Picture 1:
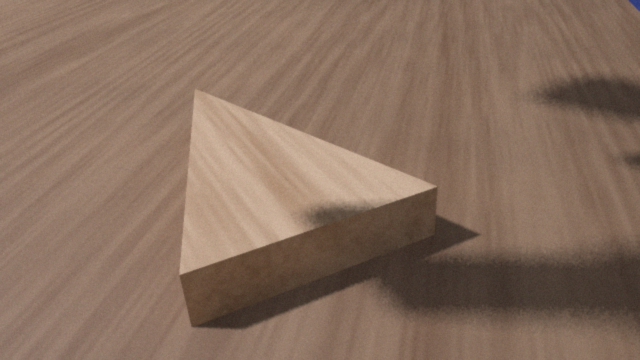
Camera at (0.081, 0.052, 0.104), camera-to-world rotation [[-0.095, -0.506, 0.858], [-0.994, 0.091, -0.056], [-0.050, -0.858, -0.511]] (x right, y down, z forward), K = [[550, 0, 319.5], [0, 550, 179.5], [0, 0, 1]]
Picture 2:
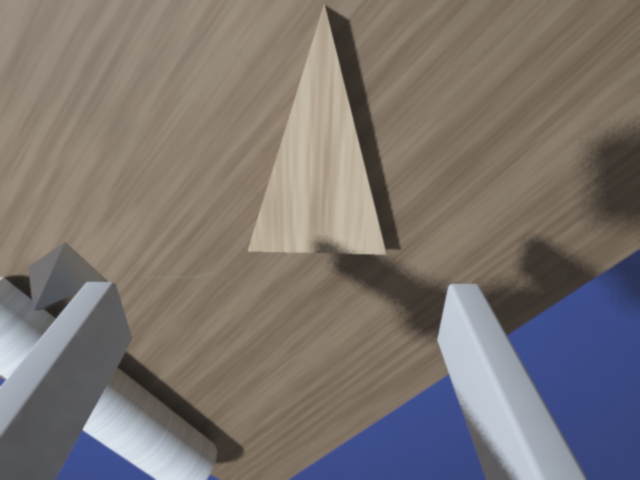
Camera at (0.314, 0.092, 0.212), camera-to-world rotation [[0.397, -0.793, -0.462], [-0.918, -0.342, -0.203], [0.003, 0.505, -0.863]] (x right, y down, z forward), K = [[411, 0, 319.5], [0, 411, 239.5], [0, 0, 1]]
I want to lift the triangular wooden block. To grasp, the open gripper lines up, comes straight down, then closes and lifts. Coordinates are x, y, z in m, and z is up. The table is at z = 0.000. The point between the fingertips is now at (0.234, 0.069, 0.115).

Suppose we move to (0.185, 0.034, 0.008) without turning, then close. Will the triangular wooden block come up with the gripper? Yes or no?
No

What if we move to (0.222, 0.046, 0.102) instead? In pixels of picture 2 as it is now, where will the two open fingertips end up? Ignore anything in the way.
(199, 331) and (469, 332)

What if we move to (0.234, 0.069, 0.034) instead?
(194, 200) and (398, 201)

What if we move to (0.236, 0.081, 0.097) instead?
(113, 259) and (402, 261)

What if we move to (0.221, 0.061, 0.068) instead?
(184, 265) and (413, 266)

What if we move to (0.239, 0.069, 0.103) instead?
(143, 274) and (442, 276)

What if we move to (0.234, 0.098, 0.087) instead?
(74, 234) and (351, 235)

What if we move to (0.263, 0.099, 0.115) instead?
(27, 195) and (404, 198)

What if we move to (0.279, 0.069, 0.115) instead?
(158, 184) and (540, 187)
